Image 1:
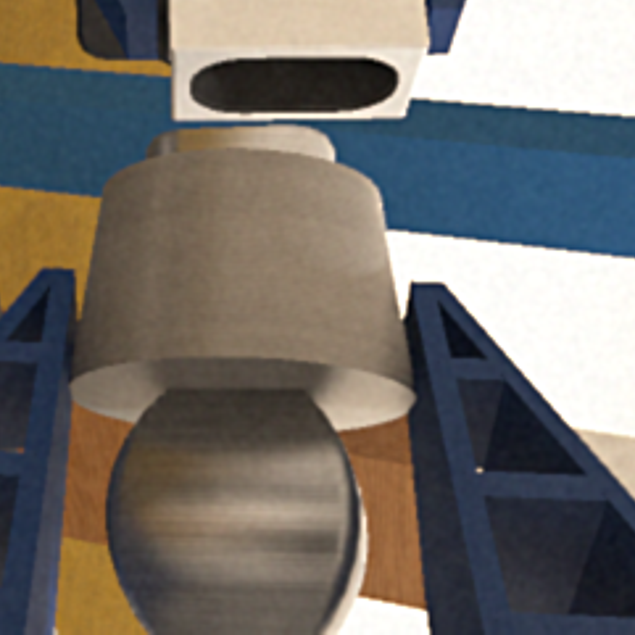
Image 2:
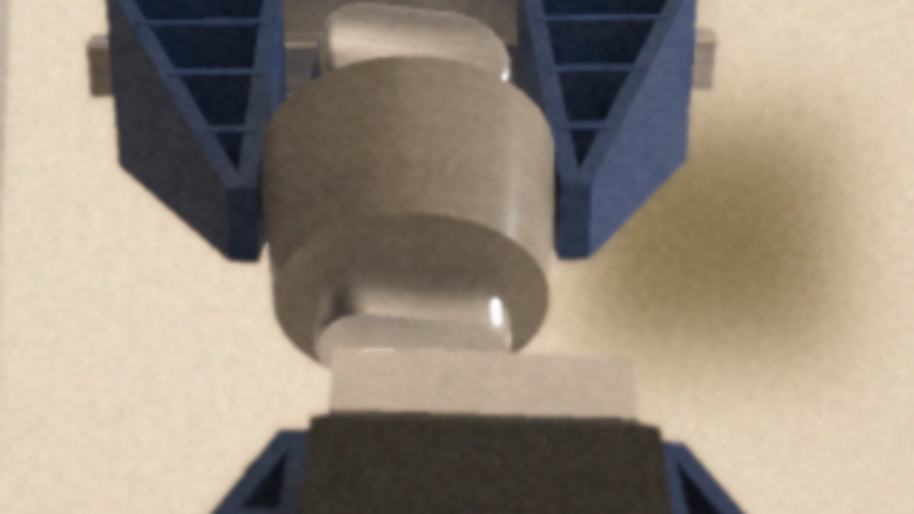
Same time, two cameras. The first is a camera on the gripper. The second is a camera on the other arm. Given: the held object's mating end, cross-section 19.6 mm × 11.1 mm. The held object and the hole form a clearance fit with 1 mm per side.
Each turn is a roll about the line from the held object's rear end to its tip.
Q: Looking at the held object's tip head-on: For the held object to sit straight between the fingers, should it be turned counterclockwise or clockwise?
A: Counterclockwise

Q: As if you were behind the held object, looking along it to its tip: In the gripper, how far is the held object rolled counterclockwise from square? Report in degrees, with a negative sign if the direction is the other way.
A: 10

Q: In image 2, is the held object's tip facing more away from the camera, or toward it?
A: Toward

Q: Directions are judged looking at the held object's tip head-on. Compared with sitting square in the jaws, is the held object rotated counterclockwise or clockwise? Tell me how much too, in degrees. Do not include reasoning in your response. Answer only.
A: Clockwise, 10 degrees
